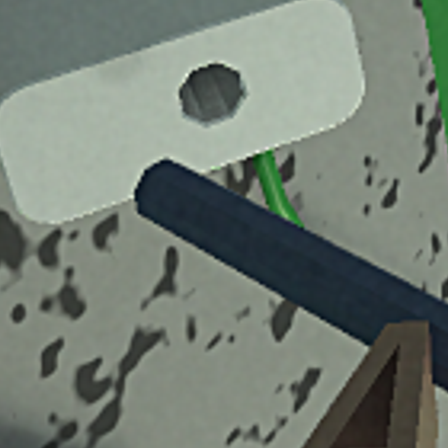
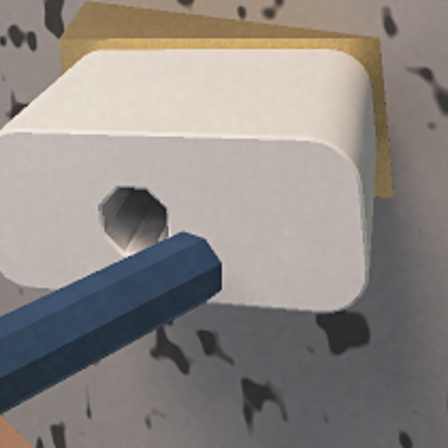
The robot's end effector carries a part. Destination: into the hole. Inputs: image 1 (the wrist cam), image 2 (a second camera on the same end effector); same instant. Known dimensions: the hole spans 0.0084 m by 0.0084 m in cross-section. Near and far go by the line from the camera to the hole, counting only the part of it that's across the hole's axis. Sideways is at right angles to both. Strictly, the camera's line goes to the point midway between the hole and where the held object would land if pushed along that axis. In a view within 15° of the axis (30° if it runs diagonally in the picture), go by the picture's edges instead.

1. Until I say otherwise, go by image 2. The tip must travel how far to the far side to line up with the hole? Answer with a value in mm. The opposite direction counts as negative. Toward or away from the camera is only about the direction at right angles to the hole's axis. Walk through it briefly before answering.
Image 2: tip at [195, 265], hole at [134, 221]
Image 1: tip at [159, 188], hole at [211, 93]
Let g be the gap along the axis, d the offset away from image 2's camera, and s the offset to the right in image 2
s ≈ 8.4 mm
In image 2 it looks 0.3 mm out along the axis: 0.39 g + 0.92 d - 0.06 s = 0.3
In image 1 it looks 7.6 mm out along the axis: 0.5 g - 0.68 d - 0.54 s = 7.6
Solving: g = 16.1 mm, d = -6.0 mm
Final answer: 6.0
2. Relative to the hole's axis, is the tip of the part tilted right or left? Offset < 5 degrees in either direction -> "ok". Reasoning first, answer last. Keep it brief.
Tip at [195, 265]
20 mm back along its center line: [80, 324]
If it were straight, that would be at [162, 343]
The difference has a component of 81.9 px left
At about 10.72 px/mm, that's 81.9 / 10.72 = 7.6 mm
Its tail end leans asin(7.6 / 20) = 22° that way, so its tip points right
Final answer: right
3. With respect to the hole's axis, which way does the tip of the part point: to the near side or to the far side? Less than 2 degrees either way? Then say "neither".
near side
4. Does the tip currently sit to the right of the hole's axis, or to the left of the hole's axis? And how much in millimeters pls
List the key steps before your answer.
Tip at [195, 265], hole at [134, 221]
Gap along the axis ≈ 16.0 mm
Pushed straight in, it lands at [215, 217]
Its miss has a component of 70.3 px right
Scale that way ≈ 8.38 px/mm
Offset = 70.3 / 8.38 = 8.4 mm
Final answer: 8.4 mm right
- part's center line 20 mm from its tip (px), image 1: [263, 245]
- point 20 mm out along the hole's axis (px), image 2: [98, 282]
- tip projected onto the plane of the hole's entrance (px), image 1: [138, 126]
